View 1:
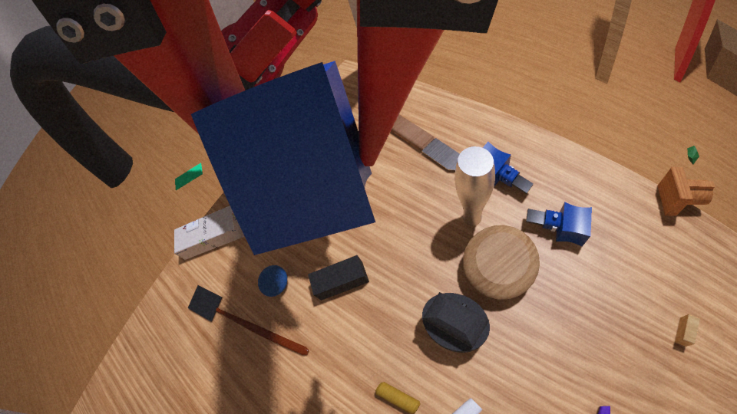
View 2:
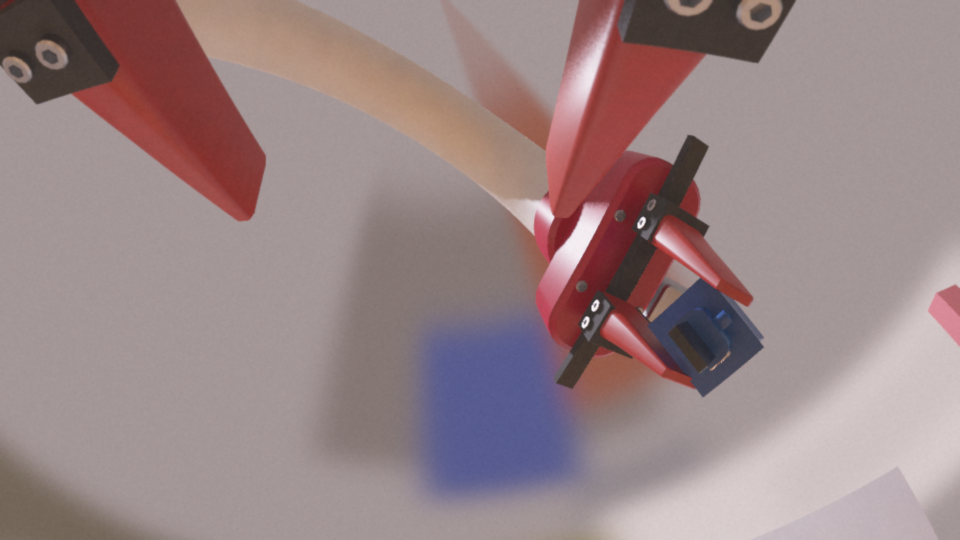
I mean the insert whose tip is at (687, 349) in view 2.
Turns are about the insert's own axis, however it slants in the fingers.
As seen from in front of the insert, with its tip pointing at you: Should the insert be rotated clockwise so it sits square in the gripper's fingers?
no
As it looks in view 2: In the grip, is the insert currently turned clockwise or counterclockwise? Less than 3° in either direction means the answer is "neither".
clockwise
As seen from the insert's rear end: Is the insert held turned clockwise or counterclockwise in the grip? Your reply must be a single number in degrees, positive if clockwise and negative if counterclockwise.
-17
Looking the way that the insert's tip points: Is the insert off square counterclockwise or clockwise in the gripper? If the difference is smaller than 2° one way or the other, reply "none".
counterclockwise
